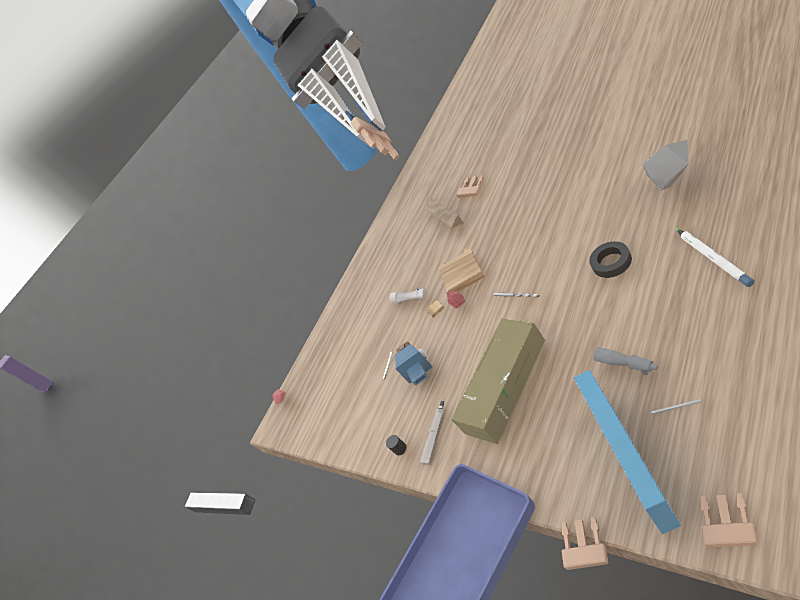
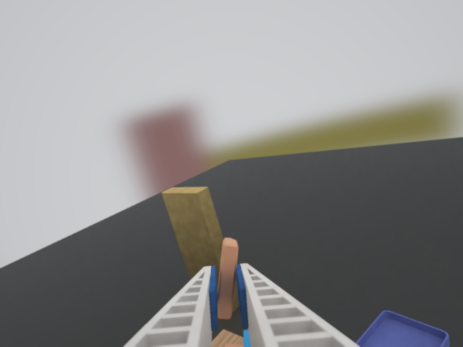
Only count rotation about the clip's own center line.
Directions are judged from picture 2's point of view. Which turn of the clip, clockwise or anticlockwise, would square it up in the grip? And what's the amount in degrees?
Anticlockwise, 10°
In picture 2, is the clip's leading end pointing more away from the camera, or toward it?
Away
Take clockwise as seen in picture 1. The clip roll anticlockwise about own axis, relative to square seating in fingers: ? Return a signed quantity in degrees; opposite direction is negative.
10
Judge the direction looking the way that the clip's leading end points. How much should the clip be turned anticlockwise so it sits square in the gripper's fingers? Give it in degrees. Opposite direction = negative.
10
